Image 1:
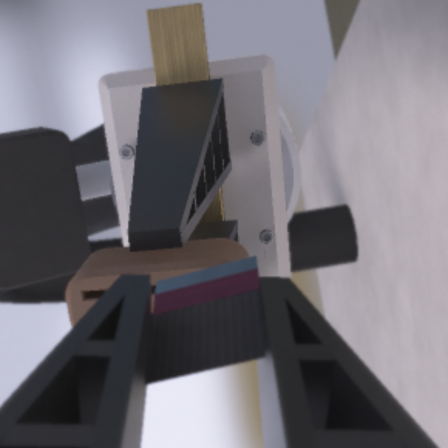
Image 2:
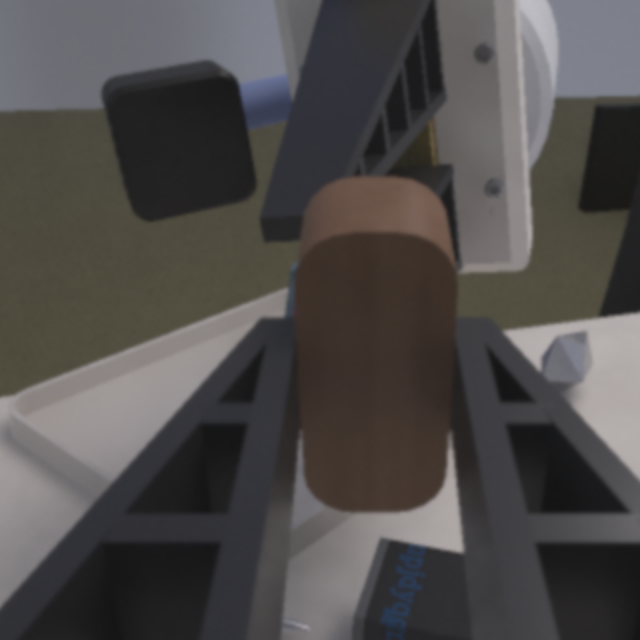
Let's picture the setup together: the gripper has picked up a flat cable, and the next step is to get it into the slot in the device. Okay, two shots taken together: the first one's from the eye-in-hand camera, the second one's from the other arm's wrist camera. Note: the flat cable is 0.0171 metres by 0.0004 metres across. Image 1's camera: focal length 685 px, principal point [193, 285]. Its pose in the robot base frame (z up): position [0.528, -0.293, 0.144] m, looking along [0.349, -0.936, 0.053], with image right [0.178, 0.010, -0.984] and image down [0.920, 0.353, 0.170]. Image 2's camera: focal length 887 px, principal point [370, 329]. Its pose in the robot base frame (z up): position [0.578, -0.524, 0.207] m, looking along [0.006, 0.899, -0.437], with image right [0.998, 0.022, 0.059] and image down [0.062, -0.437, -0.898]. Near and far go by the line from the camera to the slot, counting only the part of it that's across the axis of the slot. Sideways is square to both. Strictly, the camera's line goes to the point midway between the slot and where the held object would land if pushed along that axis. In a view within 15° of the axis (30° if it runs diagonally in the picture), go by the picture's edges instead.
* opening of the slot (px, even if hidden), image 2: [346, 274]
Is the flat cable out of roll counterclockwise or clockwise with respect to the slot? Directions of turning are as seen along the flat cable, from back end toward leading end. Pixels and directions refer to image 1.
counterclockwise
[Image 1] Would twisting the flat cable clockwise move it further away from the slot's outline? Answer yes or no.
No
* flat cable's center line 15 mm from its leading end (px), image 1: [205, 321]
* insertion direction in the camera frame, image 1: [0.09, -0.34, 0.94]
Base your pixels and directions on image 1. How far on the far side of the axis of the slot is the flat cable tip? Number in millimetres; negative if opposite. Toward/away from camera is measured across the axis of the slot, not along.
-17.8
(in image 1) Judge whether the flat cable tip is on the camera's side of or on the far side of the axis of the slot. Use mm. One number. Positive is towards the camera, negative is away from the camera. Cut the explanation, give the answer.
+17.8
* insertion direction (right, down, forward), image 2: [0.00, 0.52, -0.85]
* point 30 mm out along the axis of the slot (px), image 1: [93, 357]
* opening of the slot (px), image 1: [127, 292]
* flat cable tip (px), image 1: [206, 269]
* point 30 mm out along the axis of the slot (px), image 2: [350, 182]
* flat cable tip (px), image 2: [285, 318]
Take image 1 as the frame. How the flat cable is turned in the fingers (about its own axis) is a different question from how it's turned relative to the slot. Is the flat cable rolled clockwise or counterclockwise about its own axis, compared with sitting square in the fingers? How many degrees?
18° counterclockwise
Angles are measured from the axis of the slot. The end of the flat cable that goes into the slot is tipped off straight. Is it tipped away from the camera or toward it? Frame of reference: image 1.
toward
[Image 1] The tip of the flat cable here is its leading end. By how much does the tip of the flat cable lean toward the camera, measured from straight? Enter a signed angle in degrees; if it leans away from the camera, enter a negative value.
9°
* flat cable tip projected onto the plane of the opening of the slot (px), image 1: [214, 234]
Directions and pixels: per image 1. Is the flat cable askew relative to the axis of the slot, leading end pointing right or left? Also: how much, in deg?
8° left
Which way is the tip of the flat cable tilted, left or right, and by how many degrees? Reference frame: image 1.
Left, 8 degrees
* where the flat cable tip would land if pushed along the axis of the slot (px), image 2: [272, 397]
